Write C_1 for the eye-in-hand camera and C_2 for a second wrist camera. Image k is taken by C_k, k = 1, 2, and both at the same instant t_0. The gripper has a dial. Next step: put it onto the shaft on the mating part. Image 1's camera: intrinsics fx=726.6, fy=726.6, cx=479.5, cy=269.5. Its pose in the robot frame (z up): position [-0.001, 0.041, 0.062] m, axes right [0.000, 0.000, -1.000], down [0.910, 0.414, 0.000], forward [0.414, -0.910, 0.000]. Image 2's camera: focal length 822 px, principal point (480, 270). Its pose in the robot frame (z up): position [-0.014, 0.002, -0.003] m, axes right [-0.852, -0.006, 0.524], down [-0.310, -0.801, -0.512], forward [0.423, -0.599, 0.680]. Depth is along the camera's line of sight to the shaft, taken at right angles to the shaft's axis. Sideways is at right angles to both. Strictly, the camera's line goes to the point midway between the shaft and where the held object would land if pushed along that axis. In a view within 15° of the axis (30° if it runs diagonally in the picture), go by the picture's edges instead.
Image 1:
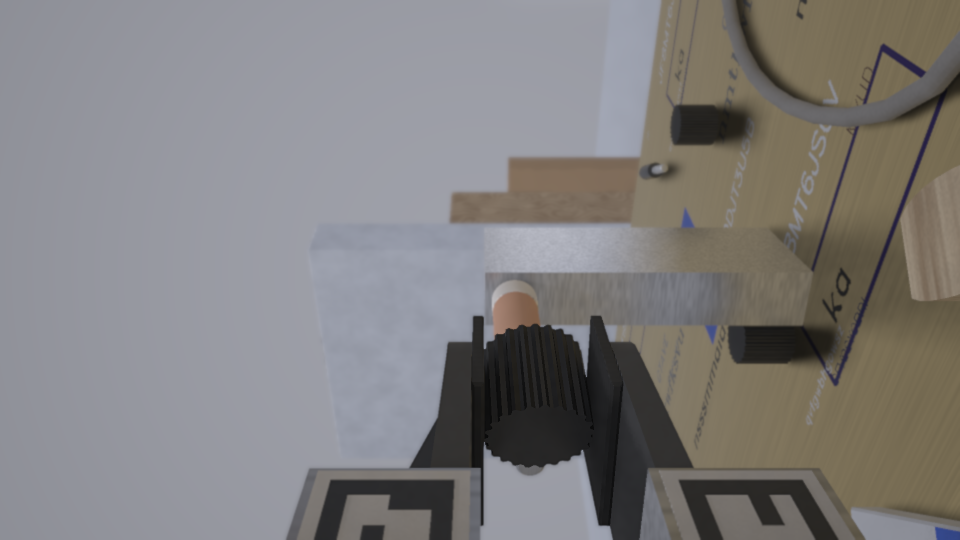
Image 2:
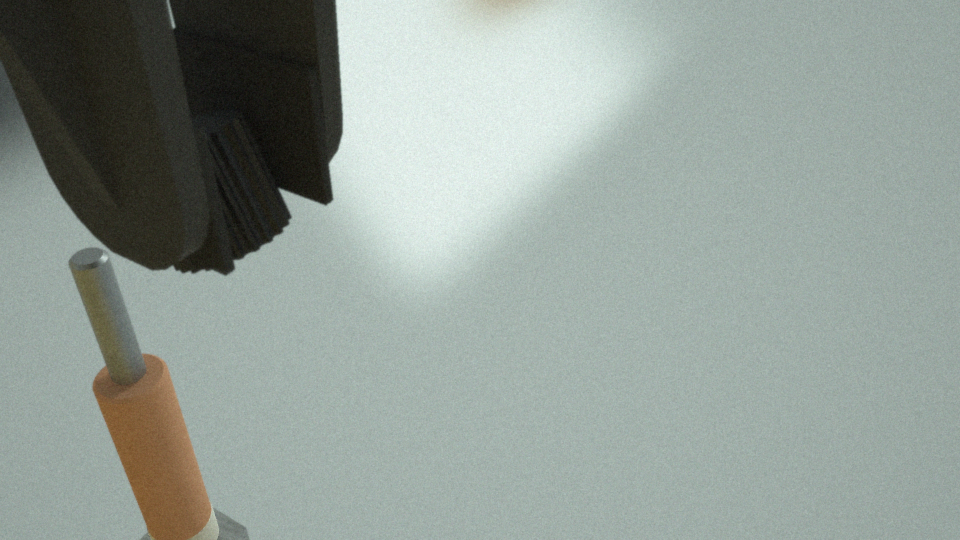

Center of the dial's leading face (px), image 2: (233, 240)
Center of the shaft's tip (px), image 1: (530, 466)
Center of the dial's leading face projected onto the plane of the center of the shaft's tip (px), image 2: (251, 322)
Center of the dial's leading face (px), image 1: (530, 357)
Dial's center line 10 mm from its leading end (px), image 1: (536, 410)

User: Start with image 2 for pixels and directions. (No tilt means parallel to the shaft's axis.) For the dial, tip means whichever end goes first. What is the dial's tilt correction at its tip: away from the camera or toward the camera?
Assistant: The tip needs 16° away from the camera.

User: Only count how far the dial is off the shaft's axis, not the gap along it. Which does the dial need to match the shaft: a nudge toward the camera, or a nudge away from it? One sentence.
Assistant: It needs a nudge away from the camera.
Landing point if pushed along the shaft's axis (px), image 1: (525, 316)

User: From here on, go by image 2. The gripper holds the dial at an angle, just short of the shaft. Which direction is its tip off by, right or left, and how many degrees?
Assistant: Right, 12 degrees

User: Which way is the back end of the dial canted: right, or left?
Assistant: It's canted left.
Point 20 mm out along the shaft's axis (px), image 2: (46, 139)
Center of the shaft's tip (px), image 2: (87, 255)

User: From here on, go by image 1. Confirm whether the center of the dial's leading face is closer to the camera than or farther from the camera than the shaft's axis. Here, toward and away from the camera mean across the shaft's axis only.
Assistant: Closer
